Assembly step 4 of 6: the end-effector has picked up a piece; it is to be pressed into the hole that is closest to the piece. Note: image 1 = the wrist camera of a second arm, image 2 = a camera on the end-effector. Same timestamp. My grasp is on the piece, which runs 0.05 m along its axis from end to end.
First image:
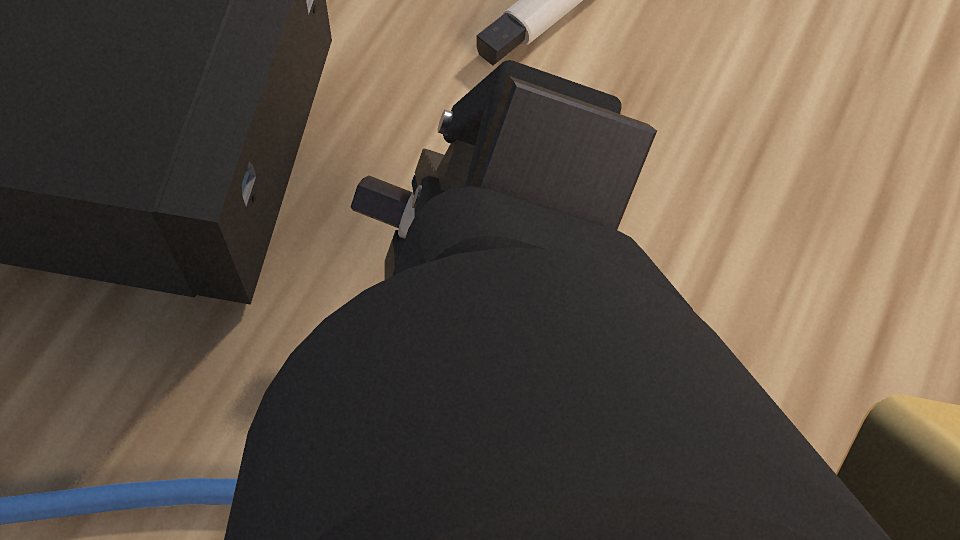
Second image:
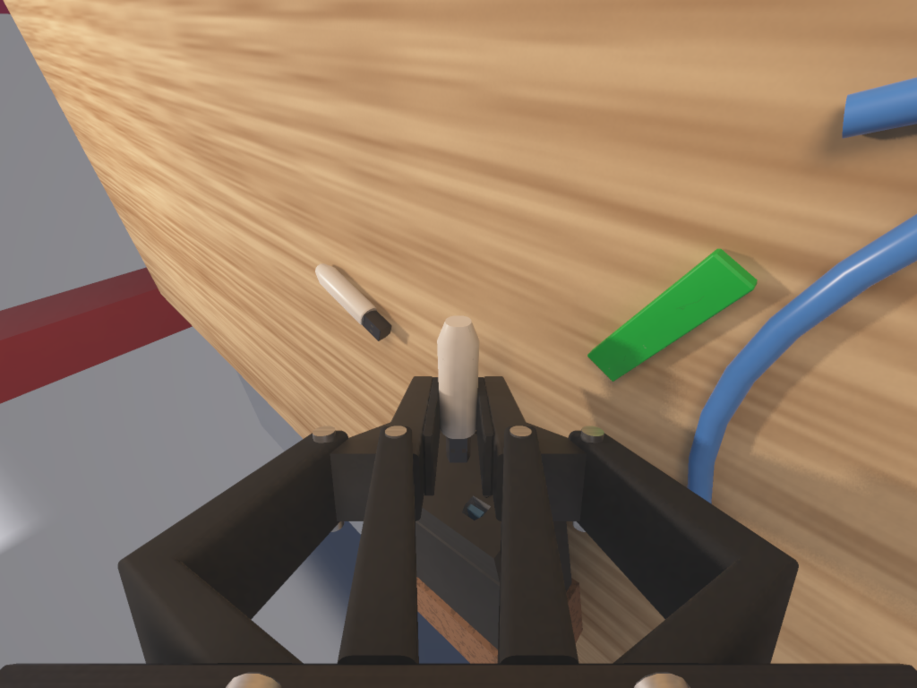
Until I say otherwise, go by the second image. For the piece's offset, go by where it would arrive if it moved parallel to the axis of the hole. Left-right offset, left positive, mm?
1.0 mm
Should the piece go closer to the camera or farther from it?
Closer
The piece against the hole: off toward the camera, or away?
away
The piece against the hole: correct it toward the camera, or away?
toward the camera
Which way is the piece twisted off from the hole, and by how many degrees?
Counterclockwise, 42°
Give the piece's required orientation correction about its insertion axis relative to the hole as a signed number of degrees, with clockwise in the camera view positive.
42°
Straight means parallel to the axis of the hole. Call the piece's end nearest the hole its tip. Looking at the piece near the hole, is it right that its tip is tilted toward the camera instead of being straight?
No
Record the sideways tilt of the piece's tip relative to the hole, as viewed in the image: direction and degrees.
Left, 10°
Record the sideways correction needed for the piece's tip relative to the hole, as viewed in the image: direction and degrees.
Right, 10°
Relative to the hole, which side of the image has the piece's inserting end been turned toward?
Left
